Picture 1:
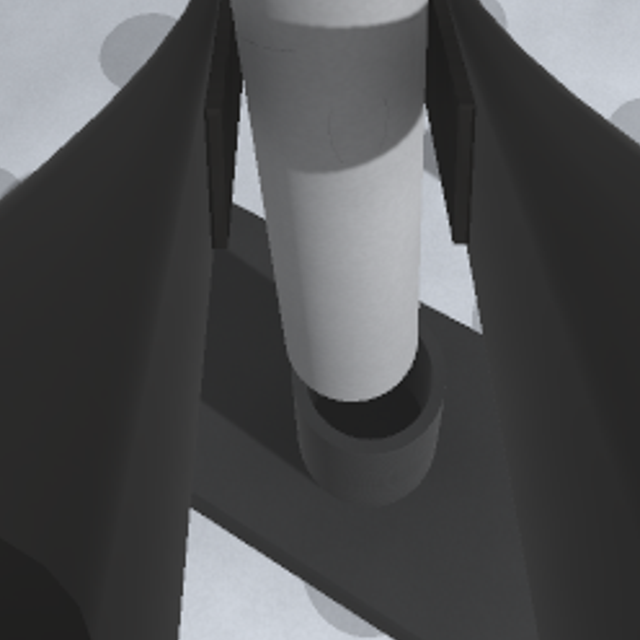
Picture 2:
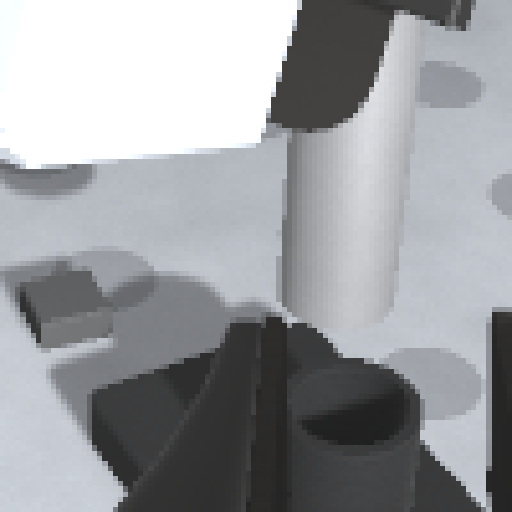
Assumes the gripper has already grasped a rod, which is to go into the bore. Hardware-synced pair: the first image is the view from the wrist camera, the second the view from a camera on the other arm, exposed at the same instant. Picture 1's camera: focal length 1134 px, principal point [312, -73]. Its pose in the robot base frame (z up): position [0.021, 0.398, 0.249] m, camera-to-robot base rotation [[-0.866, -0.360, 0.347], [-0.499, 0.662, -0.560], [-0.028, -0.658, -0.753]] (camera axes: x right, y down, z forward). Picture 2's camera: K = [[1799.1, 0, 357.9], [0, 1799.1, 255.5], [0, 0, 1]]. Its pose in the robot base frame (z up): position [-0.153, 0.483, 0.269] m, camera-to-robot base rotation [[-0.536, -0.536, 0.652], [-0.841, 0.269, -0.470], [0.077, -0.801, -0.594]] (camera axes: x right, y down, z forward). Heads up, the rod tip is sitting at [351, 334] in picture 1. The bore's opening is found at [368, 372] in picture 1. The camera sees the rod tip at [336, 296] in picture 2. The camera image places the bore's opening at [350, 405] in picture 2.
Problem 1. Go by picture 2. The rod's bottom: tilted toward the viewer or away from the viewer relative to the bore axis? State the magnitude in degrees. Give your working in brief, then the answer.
If it were straight, the rod would be seen about 52° from end-on
It's seen about 56° from end-on
Its tail end leans 56 - 52 = 4° away from the viewer, so its bottom points toward the viewer
So: Toward, 4°
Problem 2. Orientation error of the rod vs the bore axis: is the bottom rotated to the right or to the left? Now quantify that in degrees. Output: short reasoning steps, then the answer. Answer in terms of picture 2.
Bottom at [336, 296]
30 mm back along its center line: [349, 150]
If it were straight, that would be at [348, 156]
The difference has a component of 0.1 px to the left
At about 5.92 px/mm, that's 0.1 / 5.92 = 0.0 mm
Its tail end leans asin(0.0 / 30) = 0° that way
So: 0°
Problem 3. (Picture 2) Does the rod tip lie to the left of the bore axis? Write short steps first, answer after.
Bottom at [336, 296], bore at [350, 405]
Gap along the axis ≈ 27.2 mm
Pushed straight in, it lands at [326, 410]
Its miss has a component of 23.6 px to the left
Scale that way ≈ 5.32 px/mm
Offset = 23.6 / 5.32 = 4.4 mm
So: Yes
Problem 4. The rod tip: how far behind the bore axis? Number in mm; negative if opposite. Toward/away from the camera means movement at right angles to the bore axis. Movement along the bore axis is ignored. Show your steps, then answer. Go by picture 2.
Picture 2: bottom at [336, 296], bore at [350, 405]
Picture 1: bottom at [351, 334], bore at [368, 372]
Let g be the gap along the axis, d the offset away from picture 2's camera, and s the offset to the right in picture 2
s ≈ -4.4 mm
In picture 2 it looks 19.0 mm out along the axis: 0.75 g + 0.66 d + 0.01 s = 19.0
In picture 1 it looks 5.4 mm out along the axis: 0.34 g + 0.83 d + 0.44 s = 5.4
Solving: g = 27.5 mm, d = -2.4 mm
So: -2.4
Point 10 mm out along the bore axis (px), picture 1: [369, 351]
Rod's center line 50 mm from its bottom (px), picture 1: [340, 159]
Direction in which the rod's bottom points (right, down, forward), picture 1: [0.05, 0.70, 0.72]
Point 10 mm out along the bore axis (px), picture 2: [354, 364]
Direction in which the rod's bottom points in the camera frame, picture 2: [-0.08, 0.83, 0.55]
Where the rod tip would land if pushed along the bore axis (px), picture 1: [351, 395]
